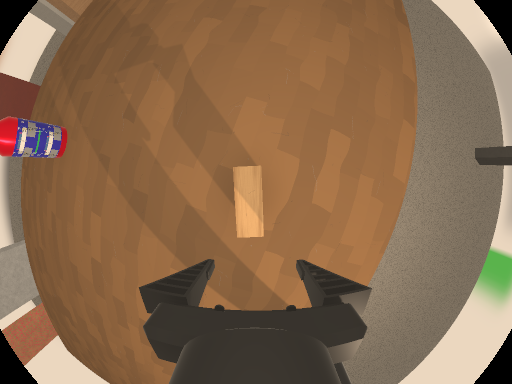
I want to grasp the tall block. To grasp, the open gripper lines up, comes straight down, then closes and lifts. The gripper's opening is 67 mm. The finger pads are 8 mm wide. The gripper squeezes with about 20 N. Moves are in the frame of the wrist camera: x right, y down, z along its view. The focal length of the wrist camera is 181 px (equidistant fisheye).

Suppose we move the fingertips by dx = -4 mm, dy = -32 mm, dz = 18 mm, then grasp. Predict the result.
It's held firmly, and lifts cleanly.
